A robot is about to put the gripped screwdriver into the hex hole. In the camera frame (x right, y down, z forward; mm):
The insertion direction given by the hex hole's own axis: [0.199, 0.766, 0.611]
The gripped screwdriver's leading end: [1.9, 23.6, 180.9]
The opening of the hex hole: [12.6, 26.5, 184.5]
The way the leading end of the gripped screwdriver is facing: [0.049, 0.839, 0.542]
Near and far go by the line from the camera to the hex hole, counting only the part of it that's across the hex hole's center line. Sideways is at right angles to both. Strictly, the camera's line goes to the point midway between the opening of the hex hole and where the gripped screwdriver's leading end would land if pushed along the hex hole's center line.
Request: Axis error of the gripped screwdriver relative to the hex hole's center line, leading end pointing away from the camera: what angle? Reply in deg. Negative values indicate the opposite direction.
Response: -4
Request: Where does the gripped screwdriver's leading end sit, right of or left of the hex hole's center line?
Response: Left
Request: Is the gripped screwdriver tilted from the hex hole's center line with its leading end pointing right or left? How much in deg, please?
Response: 9° left
